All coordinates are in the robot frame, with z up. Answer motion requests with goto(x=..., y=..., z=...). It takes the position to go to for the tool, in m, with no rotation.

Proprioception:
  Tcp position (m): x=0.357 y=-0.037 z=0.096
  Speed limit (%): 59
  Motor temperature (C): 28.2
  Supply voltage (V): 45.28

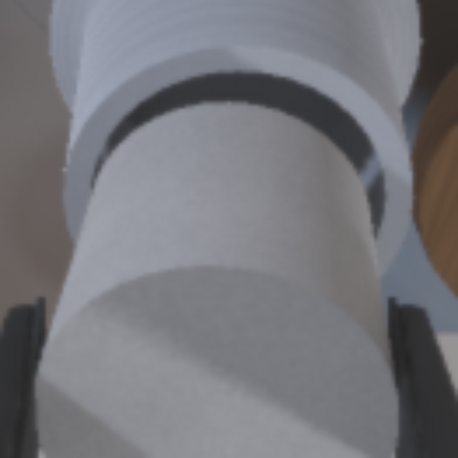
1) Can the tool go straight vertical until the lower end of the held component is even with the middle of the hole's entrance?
goto(x=0.357, y=-0.037, z=0.092)
